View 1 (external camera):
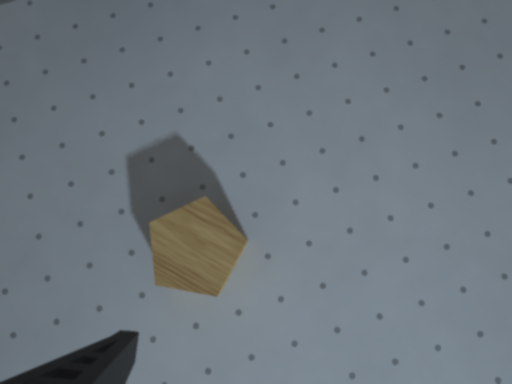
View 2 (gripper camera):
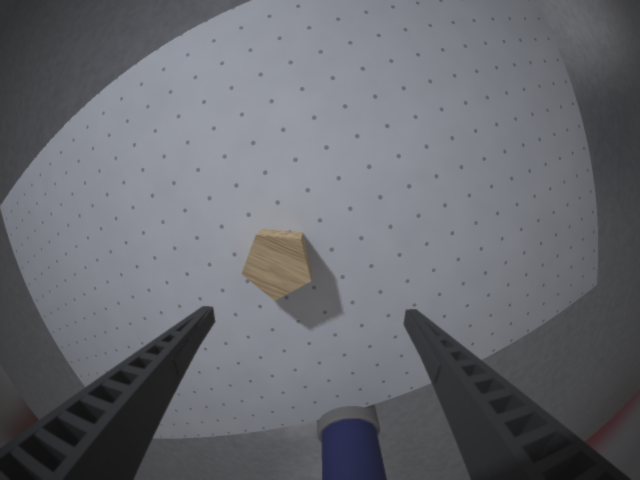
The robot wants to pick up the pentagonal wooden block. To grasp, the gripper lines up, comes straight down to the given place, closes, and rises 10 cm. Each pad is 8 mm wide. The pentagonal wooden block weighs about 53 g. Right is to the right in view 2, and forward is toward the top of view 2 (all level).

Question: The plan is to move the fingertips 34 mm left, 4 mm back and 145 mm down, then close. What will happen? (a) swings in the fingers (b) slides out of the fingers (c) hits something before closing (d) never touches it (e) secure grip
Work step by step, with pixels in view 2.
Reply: Open fingertips: (234, 242) and (322, 243)
Their height above the table: 22 mm
Way in: clear.
The fingers overlap it by 9 mm from their tips.
Width at the pads: 48 mm
Once gripped, the pads press on it about 20° from head-on.
Weight: about 53 g
Center of mass: (278, 261), 20 mm horizontally from the middle of where it's gripped
The pads can hold that.
Answer: e
